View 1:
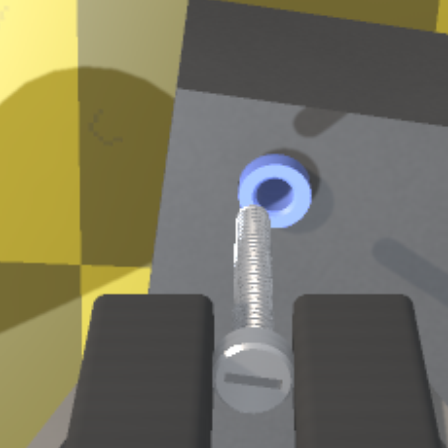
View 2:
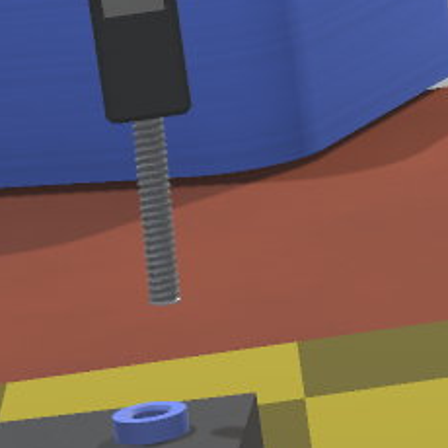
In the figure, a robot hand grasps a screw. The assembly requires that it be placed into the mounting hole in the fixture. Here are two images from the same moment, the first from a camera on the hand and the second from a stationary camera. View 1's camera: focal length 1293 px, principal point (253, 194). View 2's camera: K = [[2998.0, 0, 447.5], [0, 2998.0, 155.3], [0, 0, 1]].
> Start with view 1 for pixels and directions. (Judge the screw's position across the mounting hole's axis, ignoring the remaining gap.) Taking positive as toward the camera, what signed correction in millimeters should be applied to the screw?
-2.9 mm

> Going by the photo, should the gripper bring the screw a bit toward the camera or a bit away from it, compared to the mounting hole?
A bit away from the camera, 2.9 mm.

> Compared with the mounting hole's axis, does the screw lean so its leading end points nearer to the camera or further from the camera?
Further

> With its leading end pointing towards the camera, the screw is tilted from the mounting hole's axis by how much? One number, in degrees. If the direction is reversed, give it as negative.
-2.9
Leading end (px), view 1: (253, 219)
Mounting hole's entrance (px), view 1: (274, 196)
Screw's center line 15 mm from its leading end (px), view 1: (253, 309)
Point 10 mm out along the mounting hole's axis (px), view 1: (276, 252)
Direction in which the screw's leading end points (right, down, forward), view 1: [0.00, -0.43, 0.90]
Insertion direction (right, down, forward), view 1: [0.00, -0.47, 0.88]
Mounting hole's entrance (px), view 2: (149, 411)
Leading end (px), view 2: (165, 302)
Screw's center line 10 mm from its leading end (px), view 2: (154, 192)
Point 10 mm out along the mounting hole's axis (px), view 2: (133, 303)
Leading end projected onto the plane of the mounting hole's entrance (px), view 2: (179, 401)
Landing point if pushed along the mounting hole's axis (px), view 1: (253, 169)
